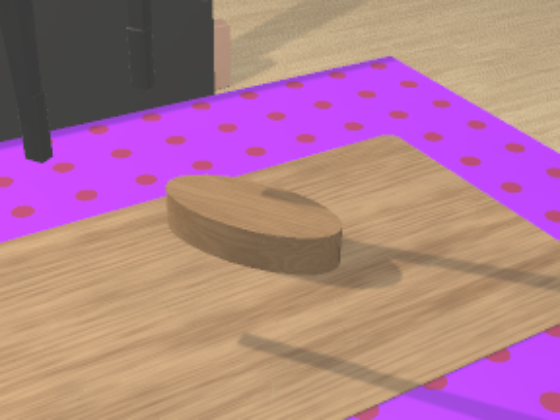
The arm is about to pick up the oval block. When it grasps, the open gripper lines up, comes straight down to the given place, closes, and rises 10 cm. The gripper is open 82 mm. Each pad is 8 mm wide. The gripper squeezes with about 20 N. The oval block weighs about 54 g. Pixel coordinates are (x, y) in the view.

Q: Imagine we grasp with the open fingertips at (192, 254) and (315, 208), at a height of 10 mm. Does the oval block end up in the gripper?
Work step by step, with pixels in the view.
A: Way in: clear.
The fingers overlap it by 13 mm from their tips.
Width at the pads: 52 mm
Once gripped, the pads press on it about 15° from head-on.
Weight: about 54 g
Center of mass: (251, 222), 6 mm horizontally from the middle of where it's gripped
The pads can hold that.
Answer: Yes
